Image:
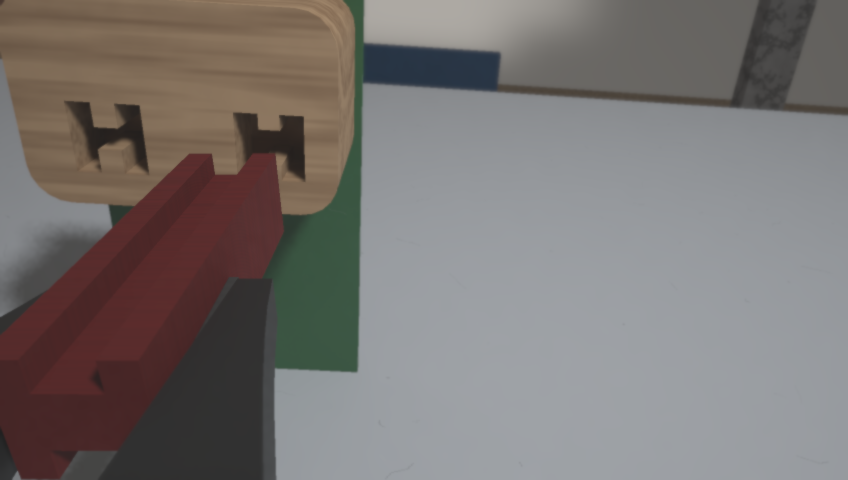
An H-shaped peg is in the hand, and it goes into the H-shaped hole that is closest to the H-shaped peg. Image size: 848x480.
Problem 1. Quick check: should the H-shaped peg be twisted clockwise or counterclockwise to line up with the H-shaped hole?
clockwise

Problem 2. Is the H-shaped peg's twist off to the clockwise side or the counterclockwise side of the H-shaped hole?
counterclockwise

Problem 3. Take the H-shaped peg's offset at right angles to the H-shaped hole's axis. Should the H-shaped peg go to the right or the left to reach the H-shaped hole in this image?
The left

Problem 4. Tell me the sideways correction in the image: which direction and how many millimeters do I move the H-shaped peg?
Left, 5 mm

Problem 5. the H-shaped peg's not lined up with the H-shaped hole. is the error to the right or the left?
to the right

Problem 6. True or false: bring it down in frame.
True

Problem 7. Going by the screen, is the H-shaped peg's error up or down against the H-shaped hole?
The error is up on the screen.
